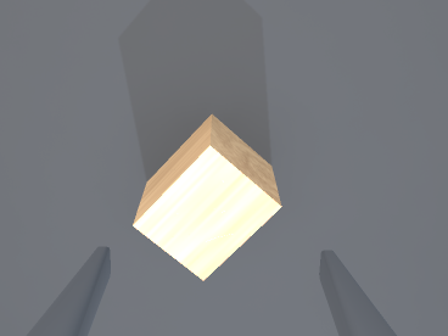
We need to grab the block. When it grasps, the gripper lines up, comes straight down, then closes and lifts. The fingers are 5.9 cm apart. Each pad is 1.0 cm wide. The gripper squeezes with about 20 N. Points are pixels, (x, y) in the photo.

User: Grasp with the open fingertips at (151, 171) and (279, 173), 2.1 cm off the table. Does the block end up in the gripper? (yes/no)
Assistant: no
